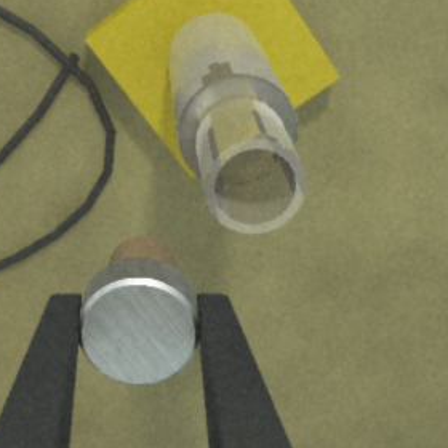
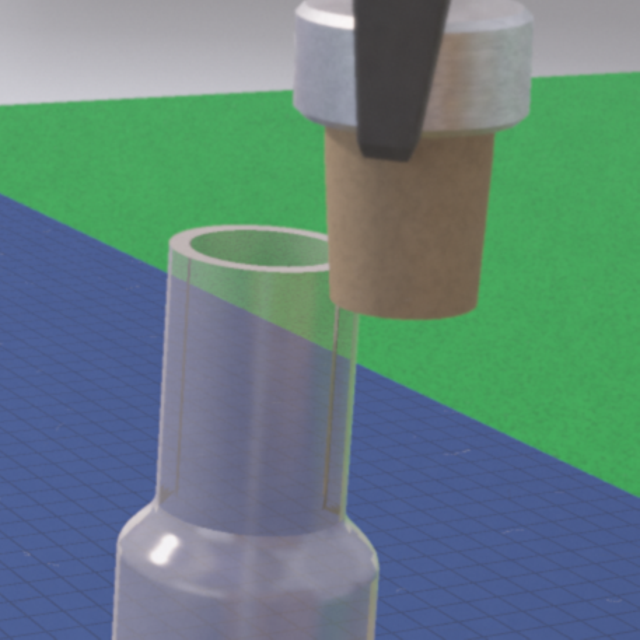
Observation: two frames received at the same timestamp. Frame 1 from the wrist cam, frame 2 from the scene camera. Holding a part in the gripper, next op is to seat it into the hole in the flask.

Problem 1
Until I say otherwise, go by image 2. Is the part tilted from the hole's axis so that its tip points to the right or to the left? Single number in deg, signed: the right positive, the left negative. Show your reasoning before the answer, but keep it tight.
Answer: Tip at (403, 299)
10 mm back along its center line: (406, 215)
If it were straight, that would be at (409, 215)
The difference has a component of 3.1 px to the left
At about 8.88 px/mm, that's 3.1 / 8.88 = 0.3 mm
Its rear end leans asin(0.3 / 10) = 2° that way, so its tip points to the right
=> 2
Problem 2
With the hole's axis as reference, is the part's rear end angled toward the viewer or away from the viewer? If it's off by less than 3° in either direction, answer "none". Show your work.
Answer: If it were straight, the part would be seen about 76° from end-on
It's seen about 74° from end-on
Its rear end leans 76 - 74 = 2° toward the viewer, so its tip points away from the viewer
=> none
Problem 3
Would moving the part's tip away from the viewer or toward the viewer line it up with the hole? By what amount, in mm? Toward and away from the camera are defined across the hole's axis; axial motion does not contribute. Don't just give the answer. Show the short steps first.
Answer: Image 2: tip at (403, 299), hole at (265, 247)
Image 1: tip at (142, 267), hole at (255, 187)
Let g be the gap along the axis, d the offset away from image 2's camera, and s the offset to the right in image 2
s ≈ 16.9 mm
In image 2 it looks -4.8 mm out along the axis: 0.97 g + 0.23 d - 0.01 s = -4.8
In image 1 it looks -32.6 mm across the axis (right is positive): 0.98 d - 0.21 s = -32.6
Solving: g = 2.3 mm, d = -29.6 mm
=> away, 29.6 mm
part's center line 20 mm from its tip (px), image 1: (140, 304)
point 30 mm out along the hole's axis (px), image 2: (280, 18)
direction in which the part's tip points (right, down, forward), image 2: [0.01, 0.98, 0.20]
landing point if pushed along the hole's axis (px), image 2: (401, 318)
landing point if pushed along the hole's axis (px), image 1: (142, 263)
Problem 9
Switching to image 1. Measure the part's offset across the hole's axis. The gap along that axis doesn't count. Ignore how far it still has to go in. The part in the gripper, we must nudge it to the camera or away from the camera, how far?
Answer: To the camera, 15.9 mm.
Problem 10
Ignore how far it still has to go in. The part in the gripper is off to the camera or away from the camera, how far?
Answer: Away from the camera, 15.9 mm.
